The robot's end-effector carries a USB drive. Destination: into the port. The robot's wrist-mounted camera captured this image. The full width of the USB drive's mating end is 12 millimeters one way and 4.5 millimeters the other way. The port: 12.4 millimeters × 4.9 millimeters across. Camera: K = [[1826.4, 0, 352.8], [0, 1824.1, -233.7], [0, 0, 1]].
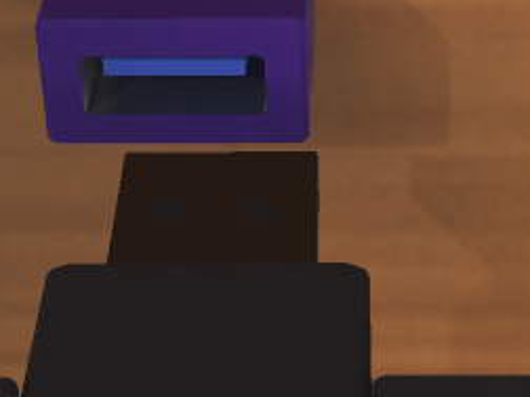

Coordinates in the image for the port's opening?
(173, 85)
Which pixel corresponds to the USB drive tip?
(222, 178)
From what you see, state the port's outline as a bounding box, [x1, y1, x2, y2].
[78, 56, 266, 115]
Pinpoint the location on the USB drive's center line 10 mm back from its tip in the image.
(212, 290)
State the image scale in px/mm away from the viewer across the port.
11.8
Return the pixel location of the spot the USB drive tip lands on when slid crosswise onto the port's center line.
(157, 185)
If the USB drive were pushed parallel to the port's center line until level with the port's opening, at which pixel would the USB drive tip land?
(234, 78)
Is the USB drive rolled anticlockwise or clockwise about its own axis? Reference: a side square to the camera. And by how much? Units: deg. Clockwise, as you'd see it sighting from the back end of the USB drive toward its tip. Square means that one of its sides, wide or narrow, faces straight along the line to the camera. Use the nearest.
6 degrees anticlockwise
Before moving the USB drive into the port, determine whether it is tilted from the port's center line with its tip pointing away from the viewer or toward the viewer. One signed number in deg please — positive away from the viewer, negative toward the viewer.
2
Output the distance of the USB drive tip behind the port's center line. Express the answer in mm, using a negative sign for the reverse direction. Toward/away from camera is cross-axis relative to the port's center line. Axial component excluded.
-1
